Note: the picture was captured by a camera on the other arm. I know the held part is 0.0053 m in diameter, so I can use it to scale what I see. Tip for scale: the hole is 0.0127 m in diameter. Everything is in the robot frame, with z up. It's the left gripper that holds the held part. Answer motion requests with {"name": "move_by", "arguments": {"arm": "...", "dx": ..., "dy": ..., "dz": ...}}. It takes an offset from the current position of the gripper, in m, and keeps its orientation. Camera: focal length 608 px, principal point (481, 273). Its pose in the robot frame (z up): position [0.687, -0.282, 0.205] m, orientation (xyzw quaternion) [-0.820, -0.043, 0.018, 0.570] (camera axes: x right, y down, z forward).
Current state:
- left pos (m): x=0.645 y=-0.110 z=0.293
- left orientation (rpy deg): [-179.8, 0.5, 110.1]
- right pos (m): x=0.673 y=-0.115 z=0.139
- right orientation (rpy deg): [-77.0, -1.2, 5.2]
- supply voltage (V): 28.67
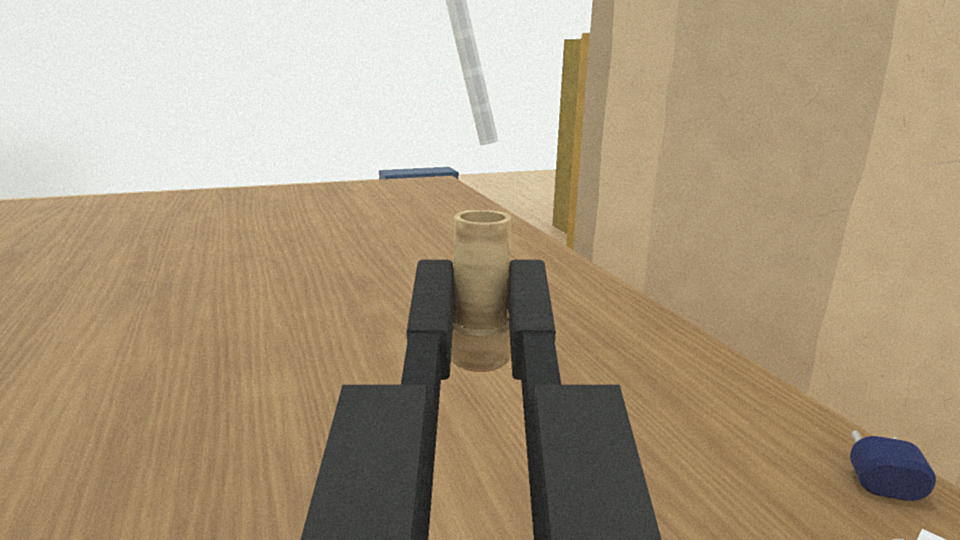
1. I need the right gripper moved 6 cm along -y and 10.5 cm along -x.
{"name": "move_by", "arguments": {"arm": "right", "dx": -0.105, "dy": -0.060, "dz": 0.000}}
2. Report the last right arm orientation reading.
[-77.0, -1.2, 5.2]
